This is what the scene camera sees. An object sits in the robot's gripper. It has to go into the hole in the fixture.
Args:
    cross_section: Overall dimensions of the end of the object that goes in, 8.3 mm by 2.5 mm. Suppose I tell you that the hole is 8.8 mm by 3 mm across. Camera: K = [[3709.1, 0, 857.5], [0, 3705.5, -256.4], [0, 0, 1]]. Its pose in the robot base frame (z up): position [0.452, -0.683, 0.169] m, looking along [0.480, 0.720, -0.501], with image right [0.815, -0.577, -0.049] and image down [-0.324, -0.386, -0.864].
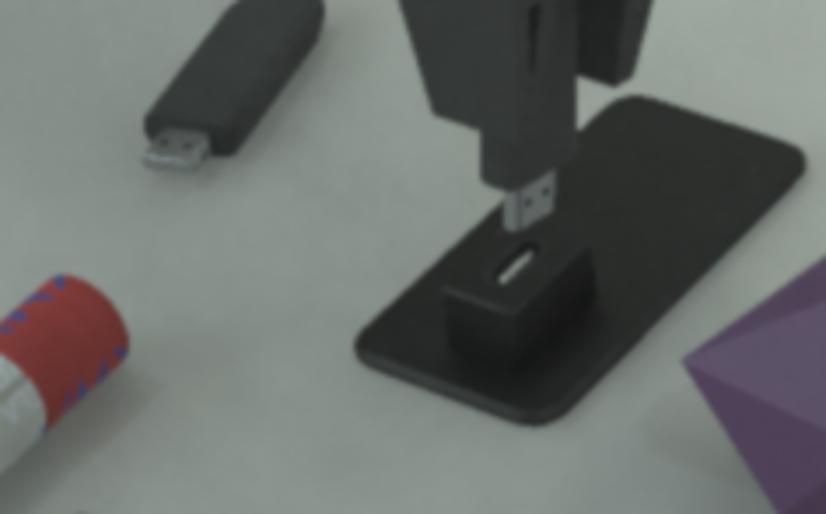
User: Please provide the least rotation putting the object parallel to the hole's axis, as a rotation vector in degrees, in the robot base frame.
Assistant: [5, -9, 0]
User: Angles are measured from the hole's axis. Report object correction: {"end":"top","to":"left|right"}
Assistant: {"end":"top","to":"left"}
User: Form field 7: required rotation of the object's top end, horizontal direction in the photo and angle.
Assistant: Left, 6°
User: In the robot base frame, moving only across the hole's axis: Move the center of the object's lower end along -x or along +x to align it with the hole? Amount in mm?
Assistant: 3 mm +x
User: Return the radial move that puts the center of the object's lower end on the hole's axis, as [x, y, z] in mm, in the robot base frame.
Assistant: [3.0, 11.0, 0.0]
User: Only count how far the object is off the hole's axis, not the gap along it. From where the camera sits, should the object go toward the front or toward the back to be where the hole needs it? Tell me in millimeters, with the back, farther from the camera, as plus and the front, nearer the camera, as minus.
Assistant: +11 mm
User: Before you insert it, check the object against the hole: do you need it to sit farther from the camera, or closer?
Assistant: Farther
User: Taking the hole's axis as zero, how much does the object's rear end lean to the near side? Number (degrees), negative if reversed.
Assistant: -8
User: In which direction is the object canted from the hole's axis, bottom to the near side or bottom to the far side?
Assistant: Near side
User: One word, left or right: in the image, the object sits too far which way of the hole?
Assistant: right
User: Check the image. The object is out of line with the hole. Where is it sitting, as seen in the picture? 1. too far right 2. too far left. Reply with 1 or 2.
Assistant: 1
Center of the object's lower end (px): (529, 218)
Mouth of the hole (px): (515, 261)
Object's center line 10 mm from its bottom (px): (528, 145)
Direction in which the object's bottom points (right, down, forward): [-0.03, 0.93, 0.36]
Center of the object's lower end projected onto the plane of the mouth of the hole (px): (540, 313)
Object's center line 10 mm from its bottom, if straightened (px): (521, 152)
